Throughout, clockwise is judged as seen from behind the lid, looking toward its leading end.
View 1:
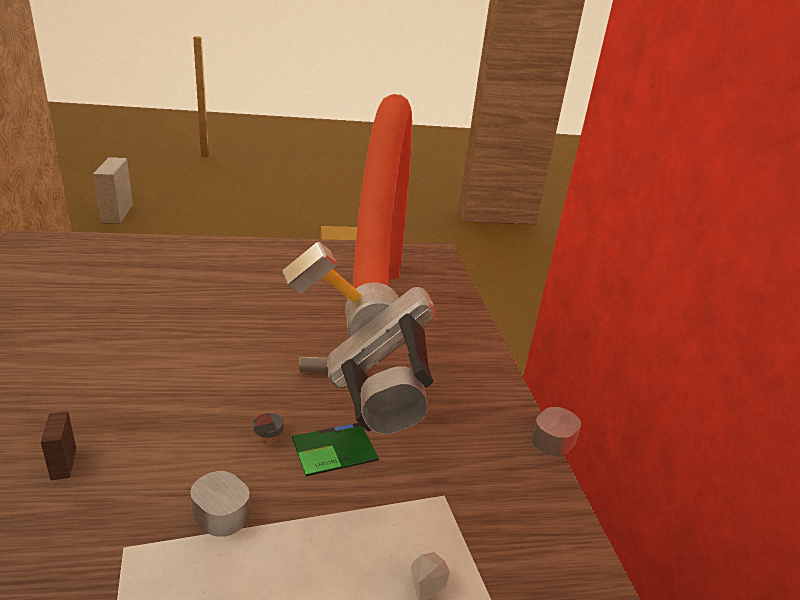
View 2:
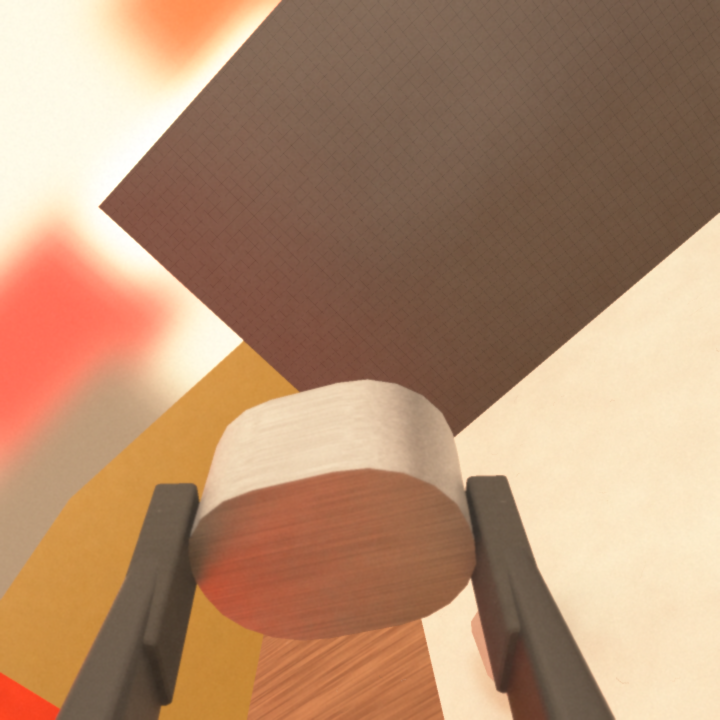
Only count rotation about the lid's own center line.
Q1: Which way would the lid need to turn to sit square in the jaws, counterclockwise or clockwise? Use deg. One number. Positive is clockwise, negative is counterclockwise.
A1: 17
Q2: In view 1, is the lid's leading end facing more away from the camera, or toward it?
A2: toward
